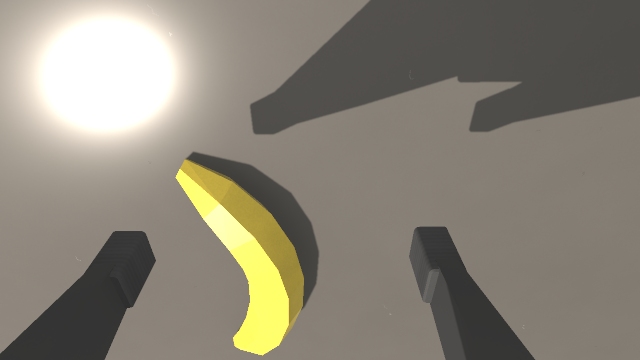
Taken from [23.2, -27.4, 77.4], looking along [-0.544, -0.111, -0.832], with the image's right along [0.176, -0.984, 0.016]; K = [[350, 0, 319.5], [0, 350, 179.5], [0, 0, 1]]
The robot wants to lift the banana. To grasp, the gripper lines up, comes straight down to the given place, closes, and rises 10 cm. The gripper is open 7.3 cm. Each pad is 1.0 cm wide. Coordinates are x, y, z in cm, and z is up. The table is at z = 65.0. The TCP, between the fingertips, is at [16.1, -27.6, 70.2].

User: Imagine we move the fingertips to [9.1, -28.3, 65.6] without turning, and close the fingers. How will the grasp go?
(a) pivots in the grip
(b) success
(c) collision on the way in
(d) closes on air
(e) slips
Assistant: b

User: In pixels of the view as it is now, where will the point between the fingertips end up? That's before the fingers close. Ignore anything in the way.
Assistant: [285, 282]
